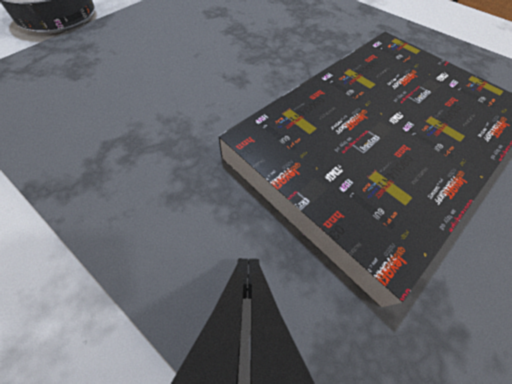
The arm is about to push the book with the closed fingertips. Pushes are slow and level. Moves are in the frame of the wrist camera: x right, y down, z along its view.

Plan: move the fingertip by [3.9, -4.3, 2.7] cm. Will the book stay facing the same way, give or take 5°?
Yes

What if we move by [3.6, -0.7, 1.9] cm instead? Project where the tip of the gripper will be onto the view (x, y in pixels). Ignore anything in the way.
[306, 245]

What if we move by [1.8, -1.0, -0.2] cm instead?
[281, 248]
